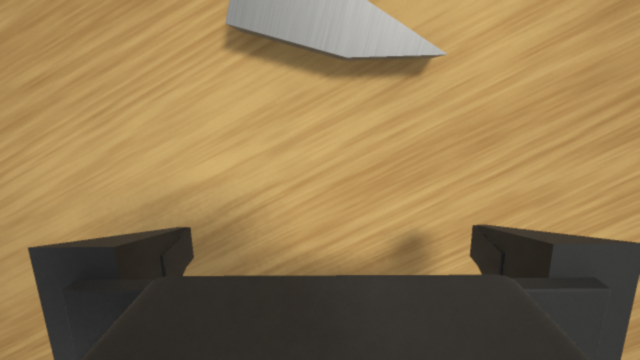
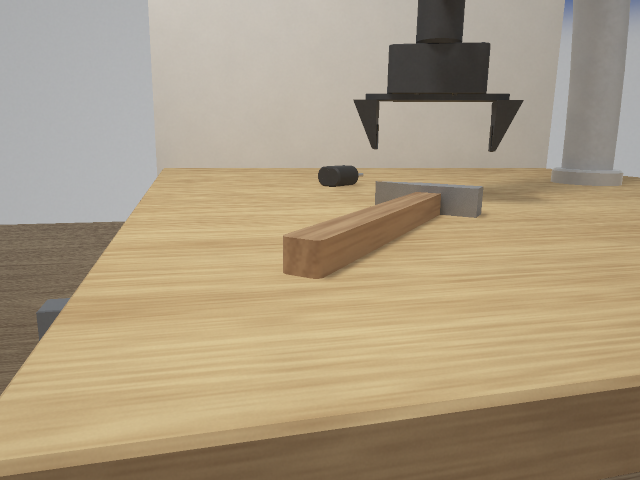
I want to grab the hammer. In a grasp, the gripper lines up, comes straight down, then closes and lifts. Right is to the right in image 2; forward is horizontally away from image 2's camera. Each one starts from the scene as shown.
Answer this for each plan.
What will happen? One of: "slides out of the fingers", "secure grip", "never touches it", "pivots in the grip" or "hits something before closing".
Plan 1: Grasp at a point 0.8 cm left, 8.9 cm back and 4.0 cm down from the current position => secure grip
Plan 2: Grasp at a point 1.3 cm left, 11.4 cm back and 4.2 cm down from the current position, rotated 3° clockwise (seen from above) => secure grip
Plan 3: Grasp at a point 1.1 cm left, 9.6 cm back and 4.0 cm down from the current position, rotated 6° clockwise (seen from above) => secure grip
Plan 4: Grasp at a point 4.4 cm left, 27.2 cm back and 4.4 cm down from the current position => hits something before closing
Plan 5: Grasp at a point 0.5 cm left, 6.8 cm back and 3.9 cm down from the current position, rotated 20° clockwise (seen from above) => slides out of the fingers
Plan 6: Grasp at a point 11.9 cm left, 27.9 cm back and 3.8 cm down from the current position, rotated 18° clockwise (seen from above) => slides out of the fingers
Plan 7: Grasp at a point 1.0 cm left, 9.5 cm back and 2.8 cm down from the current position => slides out of the fingers
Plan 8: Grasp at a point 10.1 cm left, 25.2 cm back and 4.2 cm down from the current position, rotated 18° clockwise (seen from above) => pivots in the grip
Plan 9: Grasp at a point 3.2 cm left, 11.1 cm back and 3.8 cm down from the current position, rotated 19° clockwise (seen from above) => secure grip
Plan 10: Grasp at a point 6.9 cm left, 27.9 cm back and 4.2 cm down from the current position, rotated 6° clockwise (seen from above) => hits something before closing
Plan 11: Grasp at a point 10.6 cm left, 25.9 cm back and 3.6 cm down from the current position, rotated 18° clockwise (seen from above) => pivots in the grip
